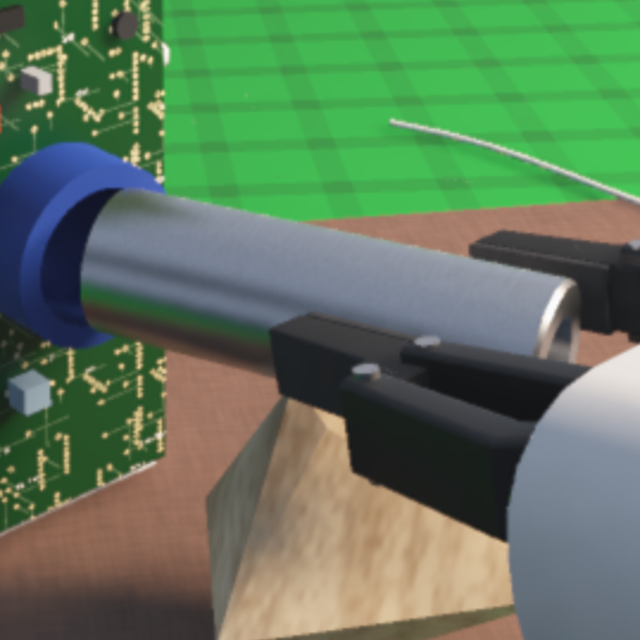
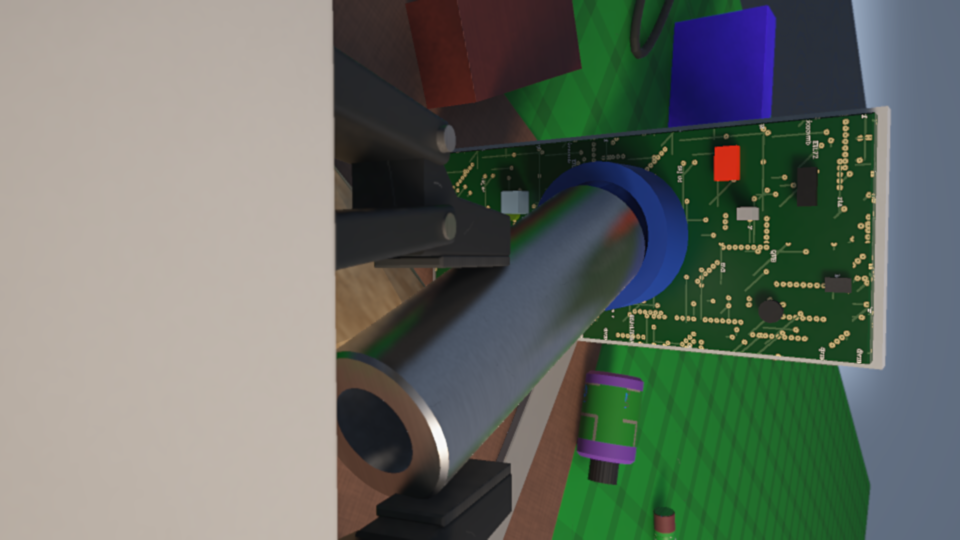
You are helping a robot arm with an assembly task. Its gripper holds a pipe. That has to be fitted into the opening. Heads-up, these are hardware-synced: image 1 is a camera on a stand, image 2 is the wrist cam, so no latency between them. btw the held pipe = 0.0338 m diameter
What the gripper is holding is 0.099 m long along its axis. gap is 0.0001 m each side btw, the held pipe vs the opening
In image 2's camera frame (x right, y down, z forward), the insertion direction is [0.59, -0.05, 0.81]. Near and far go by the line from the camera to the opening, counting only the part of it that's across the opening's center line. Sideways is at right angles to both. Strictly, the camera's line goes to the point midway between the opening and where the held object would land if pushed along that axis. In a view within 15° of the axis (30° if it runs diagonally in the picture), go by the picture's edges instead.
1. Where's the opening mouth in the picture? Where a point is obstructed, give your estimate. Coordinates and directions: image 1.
[99, 257]
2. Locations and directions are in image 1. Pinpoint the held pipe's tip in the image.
[119, 260]
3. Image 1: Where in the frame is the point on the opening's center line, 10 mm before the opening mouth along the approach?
[127, 272]
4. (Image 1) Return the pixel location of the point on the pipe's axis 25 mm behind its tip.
[218, 284]
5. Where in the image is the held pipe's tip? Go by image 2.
[589, 240]
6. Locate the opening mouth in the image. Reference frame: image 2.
[595, 236]
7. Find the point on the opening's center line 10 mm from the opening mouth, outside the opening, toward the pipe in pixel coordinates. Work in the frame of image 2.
[579, 237]
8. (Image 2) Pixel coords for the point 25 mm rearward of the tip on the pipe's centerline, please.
[550, 274]
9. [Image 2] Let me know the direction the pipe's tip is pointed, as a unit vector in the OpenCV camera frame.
[0.54, -0.40, 0.74]
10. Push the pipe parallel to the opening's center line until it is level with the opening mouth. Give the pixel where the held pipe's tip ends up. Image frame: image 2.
[599, 239]
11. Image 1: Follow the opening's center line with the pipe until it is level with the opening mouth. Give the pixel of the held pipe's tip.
[102, 251]
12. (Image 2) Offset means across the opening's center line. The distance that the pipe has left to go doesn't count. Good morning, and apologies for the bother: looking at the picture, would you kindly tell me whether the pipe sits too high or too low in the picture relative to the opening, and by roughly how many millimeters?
Too low, by 1.0 mm
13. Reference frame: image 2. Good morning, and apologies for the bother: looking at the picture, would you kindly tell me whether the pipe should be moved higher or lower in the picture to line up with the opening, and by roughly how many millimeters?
Higher, by 1.0 mm
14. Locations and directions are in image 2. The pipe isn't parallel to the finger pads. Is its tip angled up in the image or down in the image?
up
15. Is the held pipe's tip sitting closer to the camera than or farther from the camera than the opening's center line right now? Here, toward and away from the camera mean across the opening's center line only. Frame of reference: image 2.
closer
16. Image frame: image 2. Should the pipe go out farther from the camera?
Yes
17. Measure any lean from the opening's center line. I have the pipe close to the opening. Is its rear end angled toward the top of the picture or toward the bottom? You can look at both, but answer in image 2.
Bottom
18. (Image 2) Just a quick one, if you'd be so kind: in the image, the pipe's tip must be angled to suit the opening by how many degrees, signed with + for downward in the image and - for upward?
+21°
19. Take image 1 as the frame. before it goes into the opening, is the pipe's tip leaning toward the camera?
yes
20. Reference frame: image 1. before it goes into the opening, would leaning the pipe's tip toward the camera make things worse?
yes
